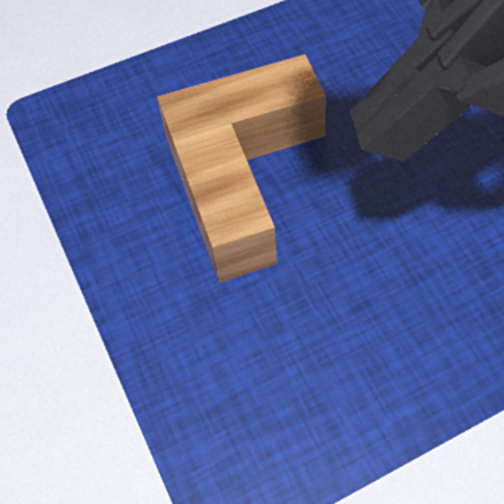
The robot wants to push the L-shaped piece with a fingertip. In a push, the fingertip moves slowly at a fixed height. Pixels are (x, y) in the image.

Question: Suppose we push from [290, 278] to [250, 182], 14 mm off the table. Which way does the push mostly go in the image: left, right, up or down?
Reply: up

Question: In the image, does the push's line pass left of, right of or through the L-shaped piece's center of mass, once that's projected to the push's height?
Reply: Through it

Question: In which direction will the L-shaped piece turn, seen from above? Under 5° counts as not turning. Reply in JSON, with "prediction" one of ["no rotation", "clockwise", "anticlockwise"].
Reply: {"prediction": "no rotation"}
